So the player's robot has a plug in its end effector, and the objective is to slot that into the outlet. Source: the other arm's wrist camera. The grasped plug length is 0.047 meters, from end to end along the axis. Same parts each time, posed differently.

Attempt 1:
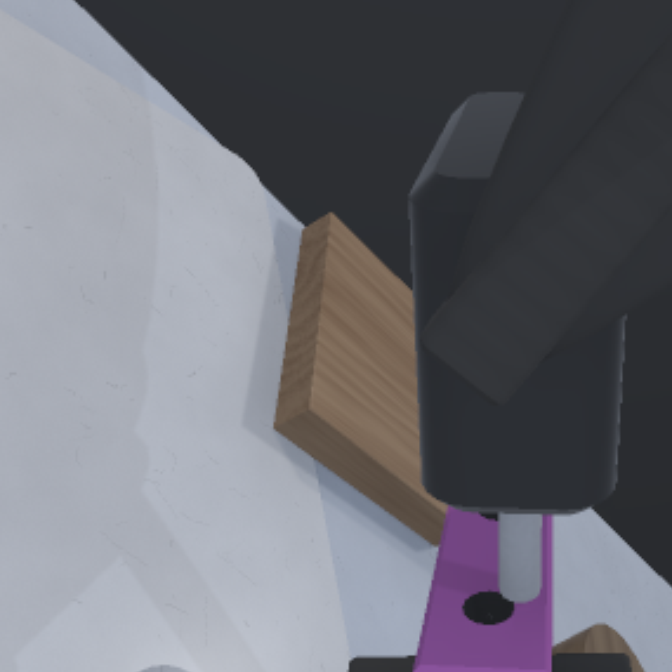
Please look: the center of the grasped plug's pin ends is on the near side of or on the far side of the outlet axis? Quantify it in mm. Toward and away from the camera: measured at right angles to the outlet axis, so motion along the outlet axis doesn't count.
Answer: far side, 2.3 mm
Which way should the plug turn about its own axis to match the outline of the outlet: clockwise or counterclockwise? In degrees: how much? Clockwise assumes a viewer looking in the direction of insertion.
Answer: 0°
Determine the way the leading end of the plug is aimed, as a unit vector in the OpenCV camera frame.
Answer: [0.00, 0.92, 0.39]

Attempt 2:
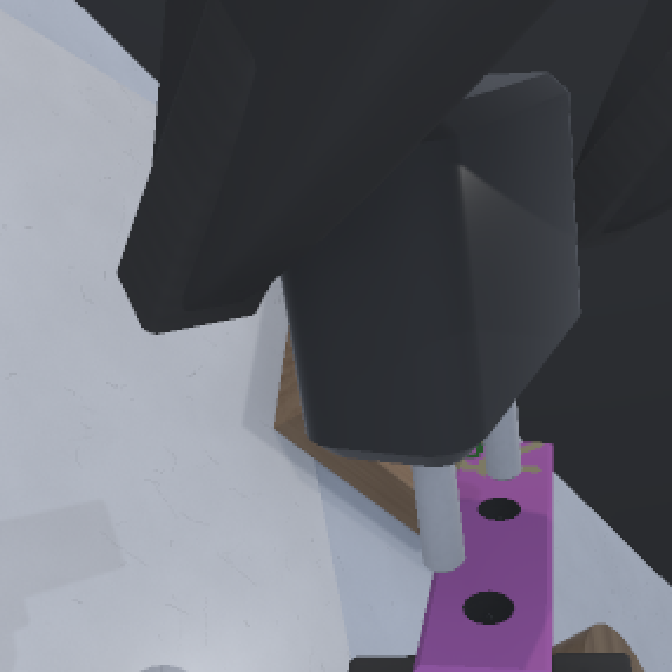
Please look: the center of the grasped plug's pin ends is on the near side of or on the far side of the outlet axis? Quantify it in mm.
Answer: far side, 1.7 mm
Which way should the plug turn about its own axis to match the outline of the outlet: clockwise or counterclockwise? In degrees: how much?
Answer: counterclockwise, 16°
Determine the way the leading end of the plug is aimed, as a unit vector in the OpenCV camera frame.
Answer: [0.08, 0.95, 0.30]
